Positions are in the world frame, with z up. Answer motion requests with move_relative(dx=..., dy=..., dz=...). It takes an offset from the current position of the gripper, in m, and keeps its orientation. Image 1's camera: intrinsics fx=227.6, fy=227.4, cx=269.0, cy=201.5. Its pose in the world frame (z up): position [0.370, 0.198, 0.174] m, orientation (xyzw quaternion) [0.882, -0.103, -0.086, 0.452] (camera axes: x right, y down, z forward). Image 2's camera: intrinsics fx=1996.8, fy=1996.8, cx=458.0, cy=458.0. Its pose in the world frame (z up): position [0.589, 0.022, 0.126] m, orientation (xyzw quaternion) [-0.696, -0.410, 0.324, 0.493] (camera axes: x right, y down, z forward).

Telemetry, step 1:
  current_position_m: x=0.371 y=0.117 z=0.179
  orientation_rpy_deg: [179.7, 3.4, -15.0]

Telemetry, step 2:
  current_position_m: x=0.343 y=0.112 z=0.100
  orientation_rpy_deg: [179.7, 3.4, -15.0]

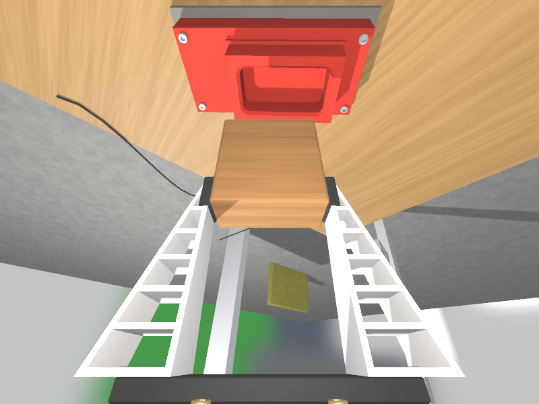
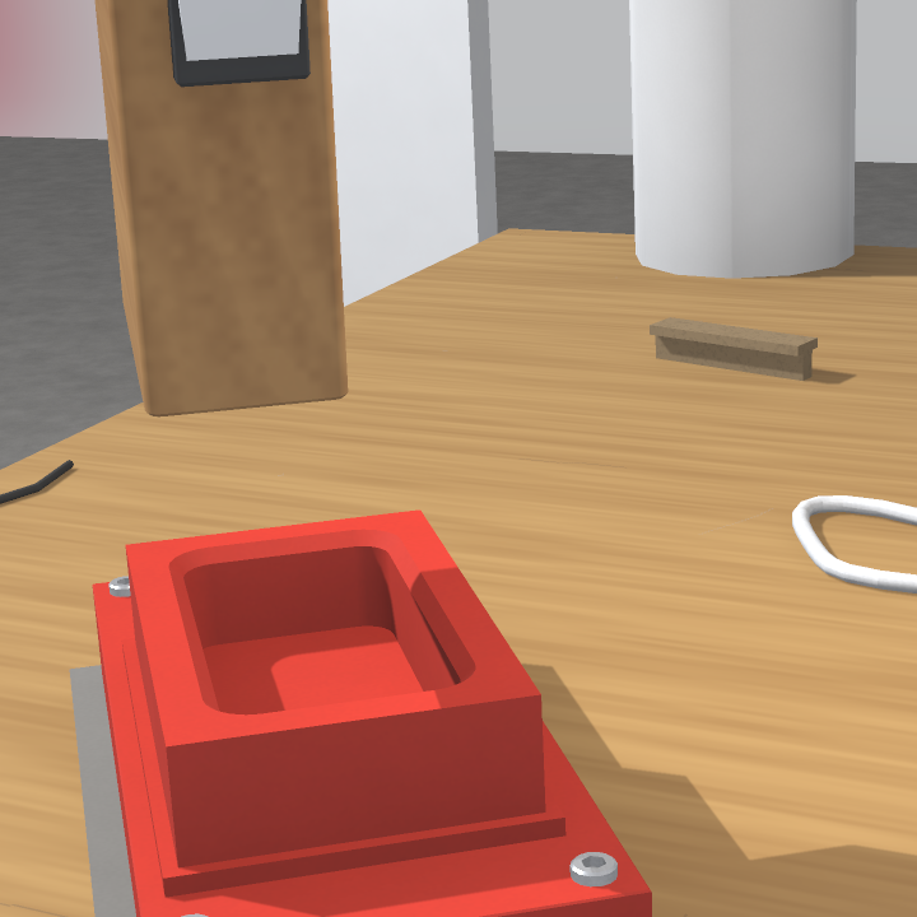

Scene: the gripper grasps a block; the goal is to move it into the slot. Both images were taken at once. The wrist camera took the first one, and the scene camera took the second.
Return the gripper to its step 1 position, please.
move_relative(dx=0.028, dy=0.005, dz=0.079)
